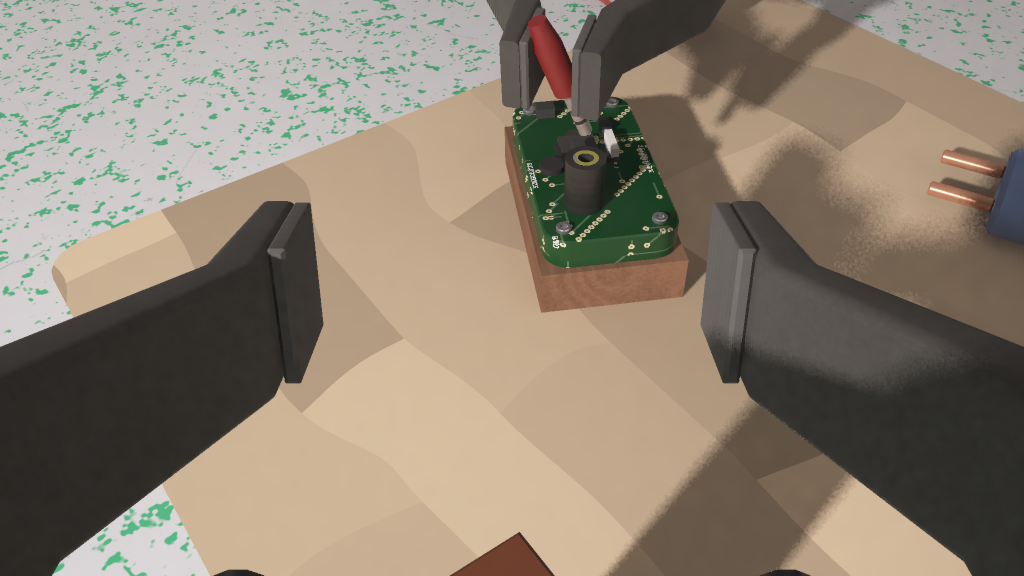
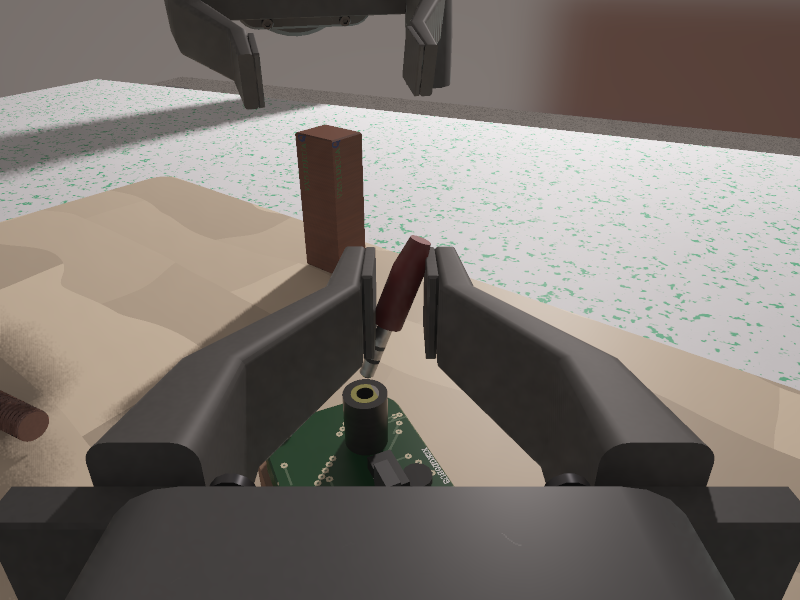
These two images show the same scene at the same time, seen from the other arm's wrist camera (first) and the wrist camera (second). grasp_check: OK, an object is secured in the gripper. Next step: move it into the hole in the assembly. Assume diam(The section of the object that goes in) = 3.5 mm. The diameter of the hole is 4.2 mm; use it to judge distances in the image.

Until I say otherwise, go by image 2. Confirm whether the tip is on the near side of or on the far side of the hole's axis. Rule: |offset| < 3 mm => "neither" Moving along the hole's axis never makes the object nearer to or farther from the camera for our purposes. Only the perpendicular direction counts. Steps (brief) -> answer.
Image 2: tip at (365,375), hole at (364,393)
Image 1: tip at (586,132), hole at (585,157)
Let g be the gap along the axis, d the offset away from image 2's camera, and s the offset to the right in image 2
s ≈ 0.4 mm
In image 2 it looks 4.1 mm out along the axis: 0.76 g + 0.65 d = 4.1
In image 1 it looks 6.3 mm out along the axis: 0.82 g - 0.57 d + 0.07 s = 6.3
Solving: g = 6.6 mm, d = -1.5 mm
=> neither
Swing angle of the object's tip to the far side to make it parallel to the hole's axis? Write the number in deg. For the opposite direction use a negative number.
7
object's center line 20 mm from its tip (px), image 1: (558,70)
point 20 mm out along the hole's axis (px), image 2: (362,323)
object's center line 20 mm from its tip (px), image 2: (396,299)
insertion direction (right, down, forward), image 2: [0.00, 0.85, 0.52]
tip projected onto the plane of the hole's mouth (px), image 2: (366,397)
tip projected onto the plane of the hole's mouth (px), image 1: (585,154)
